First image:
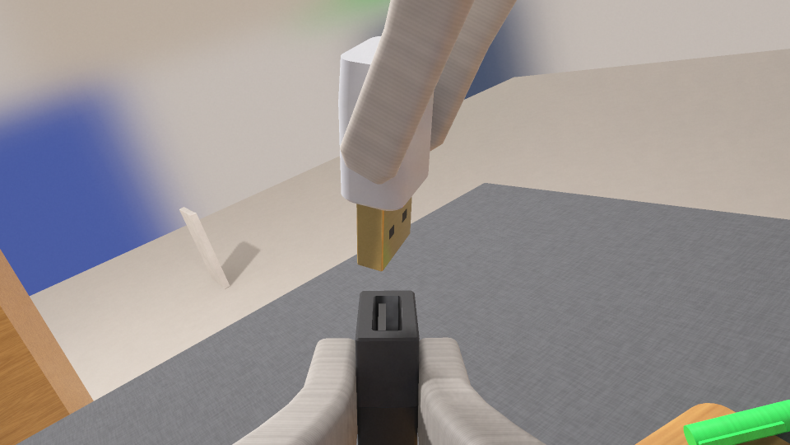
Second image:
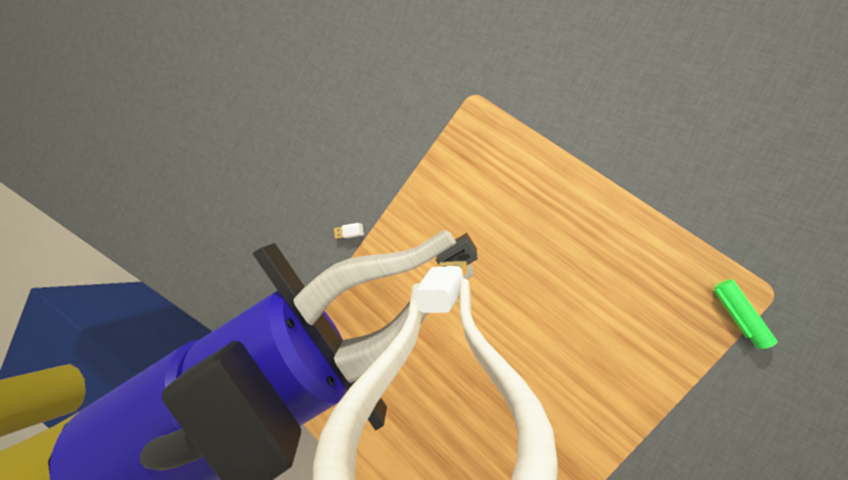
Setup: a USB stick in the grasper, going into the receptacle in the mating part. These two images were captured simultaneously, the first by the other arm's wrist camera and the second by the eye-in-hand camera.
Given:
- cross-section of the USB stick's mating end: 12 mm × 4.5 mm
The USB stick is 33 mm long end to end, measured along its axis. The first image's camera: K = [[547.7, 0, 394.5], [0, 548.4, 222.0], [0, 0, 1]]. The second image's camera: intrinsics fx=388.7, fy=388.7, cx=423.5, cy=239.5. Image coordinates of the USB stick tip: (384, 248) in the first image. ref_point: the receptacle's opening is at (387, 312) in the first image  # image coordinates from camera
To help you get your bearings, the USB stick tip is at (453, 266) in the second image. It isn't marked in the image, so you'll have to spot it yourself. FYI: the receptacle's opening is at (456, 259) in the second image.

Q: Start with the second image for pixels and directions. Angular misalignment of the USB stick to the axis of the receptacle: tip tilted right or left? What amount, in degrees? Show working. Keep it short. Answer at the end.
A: Tip at (453, 266)
30 mm back along its center line: (434, 297)
If it were straight, that would be at (450, 287)
The difference has a component of 16.1 px left
At about 2.68 px/mm, that's 16.1 / 2.68 = 6.0 mm
Its back end leans asin(6.0 / 30) = 12° that way, so its tip points right
Answer: 12° right
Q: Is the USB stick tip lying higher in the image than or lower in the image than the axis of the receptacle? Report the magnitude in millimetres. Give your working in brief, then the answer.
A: Tip at (453, 266), receptacle at (456, 259)
Gap along the axis ≈ 12.3 mm
Pushed straight in, it lands at (454, 259)
Its miss has a component of 0.3 px toward the bottom of the picture
Scale that way ≈ 2.04 px/mm
Offset = 0.3 / 2.04 = 0.1 mm
Answer: 0.1 mm lower
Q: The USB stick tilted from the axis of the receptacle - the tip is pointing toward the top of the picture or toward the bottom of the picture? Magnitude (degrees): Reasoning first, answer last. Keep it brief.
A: Tip at (453, 266)
30 mm back along its center line: (434, 297)
If it were straight, that would be at (450, 287)
The difference has a component of 11.7 px toward the bottom of the picture
At about 2.56 px/mm, that's 11.7 / 2.56 = 4.6 mm
Its back end leans asin(4.6 / 30) = 9° that way, so its tip points toward the top of the picture
Answer: 9° up
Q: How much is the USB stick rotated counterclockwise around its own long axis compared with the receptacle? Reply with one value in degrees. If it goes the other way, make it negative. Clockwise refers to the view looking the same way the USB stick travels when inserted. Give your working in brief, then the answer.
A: Across its tip, its midline runs from (440, 266) to (466, 265)
Matched to the receptacle, that would run from (442, 271) to (464, 260)
So it's rolled about 24° clockwise
Answer: -24
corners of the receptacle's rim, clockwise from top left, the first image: (373, 295), (401, 295), (403, 330), (371, 330)
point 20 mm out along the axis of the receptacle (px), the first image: (386, 203)
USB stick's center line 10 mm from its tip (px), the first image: (385, 197)
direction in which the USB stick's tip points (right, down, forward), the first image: [-0.03, 0.83, 0.55]
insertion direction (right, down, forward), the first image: [0.00, 0.95, 0.32]
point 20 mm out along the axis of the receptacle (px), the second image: (455, 270)
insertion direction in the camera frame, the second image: [0.11, -0.19, 0.98]
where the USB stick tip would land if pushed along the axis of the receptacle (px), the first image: (385, 314)
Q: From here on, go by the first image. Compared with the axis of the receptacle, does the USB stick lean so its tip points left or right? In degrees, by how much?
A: 1° left
